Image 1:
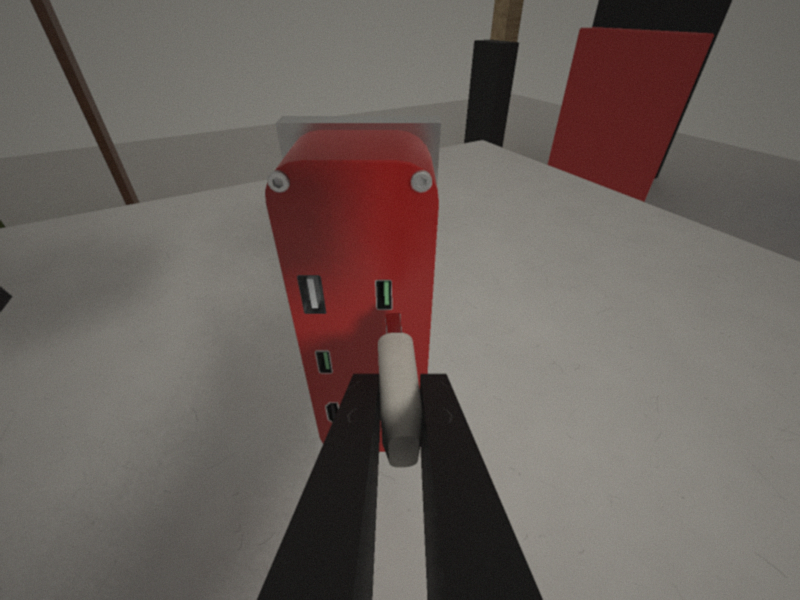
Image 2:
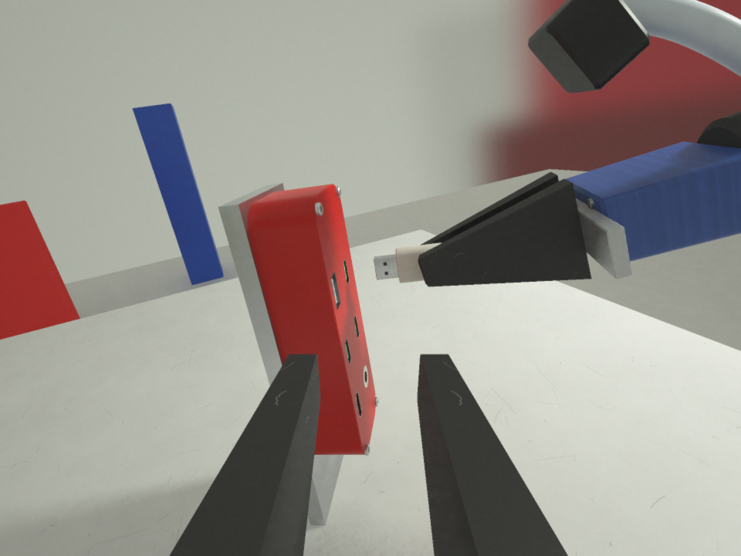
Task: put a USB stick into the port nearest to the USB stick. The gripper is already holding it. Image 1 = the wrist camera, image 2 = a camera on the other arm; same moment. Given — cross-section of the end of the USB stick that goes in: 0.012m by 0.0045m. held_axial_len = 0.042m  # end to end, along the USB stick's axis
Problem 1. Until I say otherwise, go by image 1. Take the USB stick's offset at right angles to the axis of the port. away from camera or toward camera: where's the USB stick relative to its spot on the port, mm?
away from camera, 0.7 mm
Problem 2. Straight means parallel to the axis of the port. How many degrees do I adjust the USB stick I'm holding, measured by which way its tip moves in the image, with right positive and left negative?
4.1°
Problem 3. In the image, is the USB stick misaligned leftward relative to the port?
No
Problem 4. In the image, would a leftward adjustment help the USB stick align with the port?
Yes
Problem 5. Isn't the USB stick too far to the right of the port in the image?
Yes
